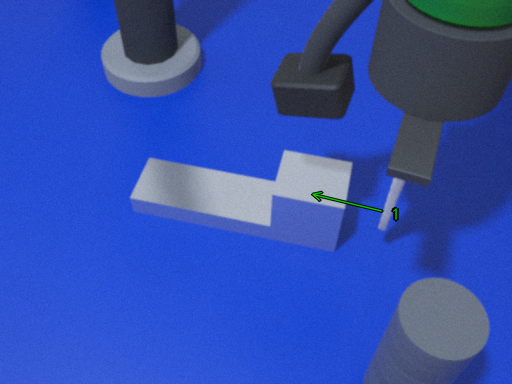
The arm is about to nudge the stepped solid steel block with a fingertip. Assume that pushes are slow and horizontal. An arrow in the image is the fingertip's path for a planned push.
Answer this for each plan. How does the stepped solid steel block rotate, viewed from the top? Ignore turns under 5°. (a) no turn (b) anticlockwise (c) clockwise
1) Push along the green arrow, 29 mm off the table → a
